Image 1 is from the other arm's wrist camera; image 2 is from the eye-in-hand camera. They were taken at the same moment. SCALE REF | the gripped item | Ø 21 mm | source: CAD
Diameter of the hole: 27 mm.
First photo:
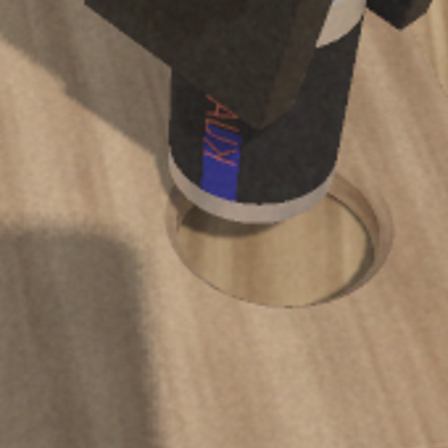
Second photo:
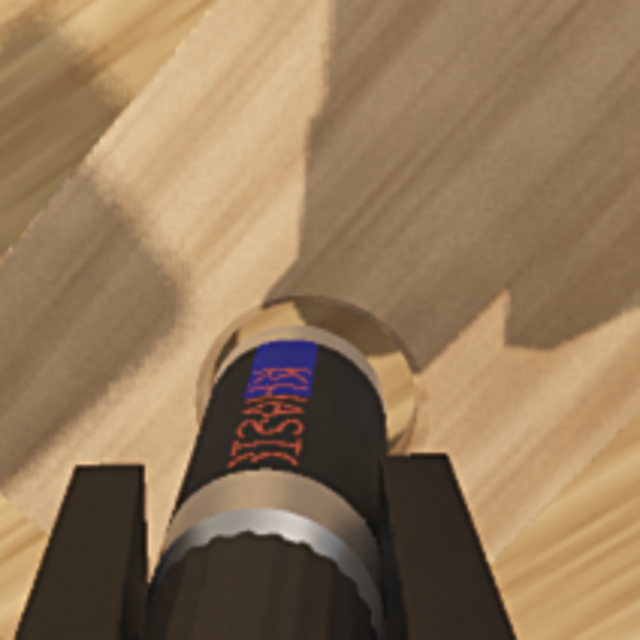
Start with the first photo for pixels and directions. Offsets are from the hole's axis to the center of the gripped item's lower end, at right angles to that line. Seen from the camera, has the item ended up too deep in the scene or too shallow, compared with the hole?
Too deep
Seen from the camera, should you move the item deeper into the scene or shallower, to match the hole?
Shallower
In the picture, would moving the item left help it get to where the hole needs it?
No
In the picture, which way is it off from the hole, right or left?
left
